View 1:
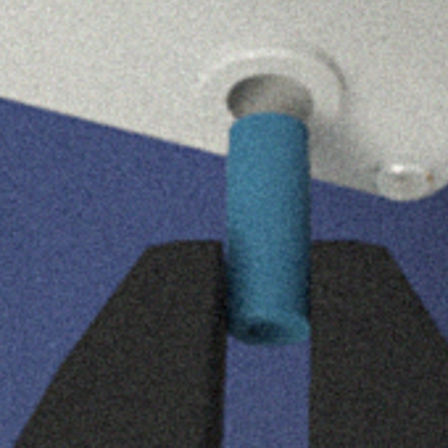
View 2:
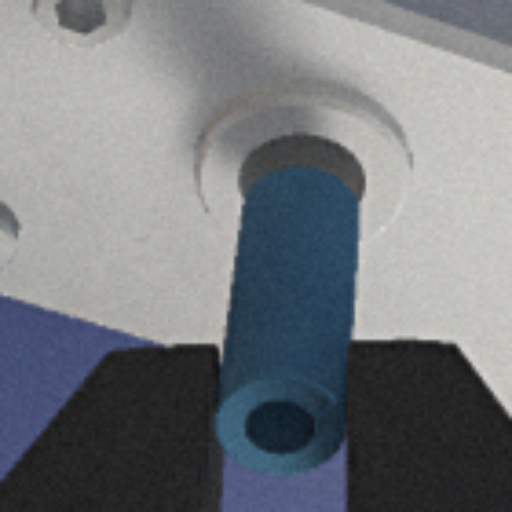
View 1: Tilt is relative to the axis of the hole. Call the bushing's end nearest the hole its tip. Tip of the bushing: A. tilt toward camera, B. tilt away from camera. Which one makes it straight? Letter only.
B
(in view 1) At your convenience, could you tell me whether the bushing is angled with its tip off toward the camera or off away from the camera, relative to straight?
Toward
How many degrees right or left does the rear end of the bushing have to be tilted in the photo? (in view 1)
2° left.
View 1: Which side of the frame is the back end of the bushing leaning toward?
Right
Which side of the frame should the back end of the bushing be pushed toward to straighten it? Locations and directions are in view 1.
Left
